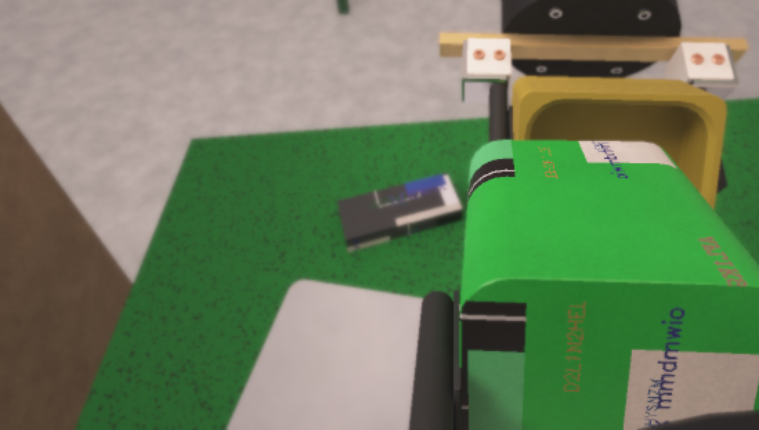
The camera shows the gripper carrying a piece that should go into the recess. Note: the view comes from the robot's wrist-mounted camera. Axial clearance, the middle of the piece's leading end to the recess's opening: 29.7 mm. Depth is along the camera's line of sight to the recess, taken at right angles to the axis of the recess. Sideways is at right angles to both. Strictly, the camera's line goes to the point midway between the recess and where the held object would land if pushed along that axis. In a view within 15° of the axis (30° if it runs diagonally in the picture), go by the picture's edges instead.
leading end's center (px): [566, 230]
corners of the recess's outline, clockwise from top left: [532, 103], [714, 108], [693, 272], [524, 266]
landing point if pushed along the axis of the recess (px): [550, 190]
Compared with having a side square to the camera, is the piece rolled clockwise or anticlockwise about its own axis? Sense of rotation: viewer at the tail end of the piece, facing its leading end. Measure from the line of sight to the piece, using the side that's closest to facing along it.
clockwise
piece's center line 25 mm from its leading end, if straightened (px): [585, 277]
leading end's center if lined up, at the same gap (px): [644, 230]
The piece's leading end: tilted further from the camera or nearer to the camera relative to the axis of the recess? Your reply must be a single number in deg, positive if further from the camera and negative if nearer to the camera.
-4
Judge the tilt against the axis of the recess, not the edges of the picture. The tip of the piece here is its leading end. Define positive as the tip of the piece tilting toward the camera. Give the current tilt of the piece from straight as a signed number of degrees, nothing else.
4
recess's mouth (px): [615, 190]
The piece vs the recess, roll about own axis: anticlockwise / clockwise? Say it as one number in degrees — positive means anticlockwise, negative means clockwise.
+1
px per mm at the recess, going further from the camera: 2.8
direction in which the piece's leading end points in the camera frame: [0.07, -0.30, 0.95]
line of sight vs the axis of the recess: 26°
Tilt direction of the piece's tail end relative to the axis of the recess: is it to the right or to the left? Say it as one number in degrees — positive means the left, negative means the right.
+4
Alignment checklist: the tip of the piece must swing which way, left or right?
left
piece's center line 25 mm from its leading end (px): [581, 286]
